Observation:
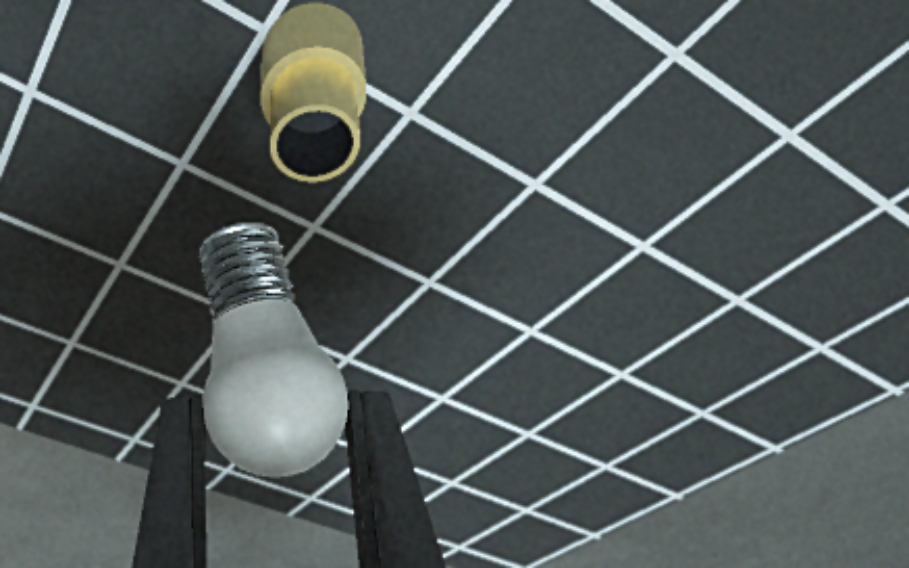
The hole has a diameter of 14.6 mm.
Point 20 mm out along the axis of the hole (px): [317, 216]
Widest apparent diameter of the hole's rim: 77 px
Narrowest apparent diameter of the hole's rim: 65 px
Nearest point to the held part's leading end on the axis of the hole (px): [318, 263]
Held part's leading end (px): [238, 244]
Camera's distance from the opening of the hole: 17.1 cm
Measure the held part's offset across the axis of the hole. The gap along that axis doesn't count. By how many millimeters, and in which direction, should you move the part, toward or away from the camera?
4.6 mm away from the camera
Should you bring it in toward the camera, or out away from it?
Out away from it
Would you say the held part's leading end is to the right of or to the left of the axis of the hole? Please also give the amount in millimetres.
13.4 mm left
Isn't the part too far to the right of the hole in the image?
No
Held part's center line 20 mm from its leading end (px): [263, 354]
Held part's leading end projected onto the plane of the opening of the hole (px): [243, 125]
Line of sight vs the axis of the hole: 36°
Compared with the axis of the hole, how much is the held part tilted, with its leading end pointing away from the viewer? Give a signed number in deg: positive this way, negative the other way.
-19
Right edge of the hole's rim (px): [353, 144]
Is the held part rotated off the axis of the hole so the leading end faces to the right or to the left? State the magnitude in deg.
12° left
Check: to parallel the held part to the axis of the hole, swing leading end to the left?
No
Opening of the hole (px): [314, 144]
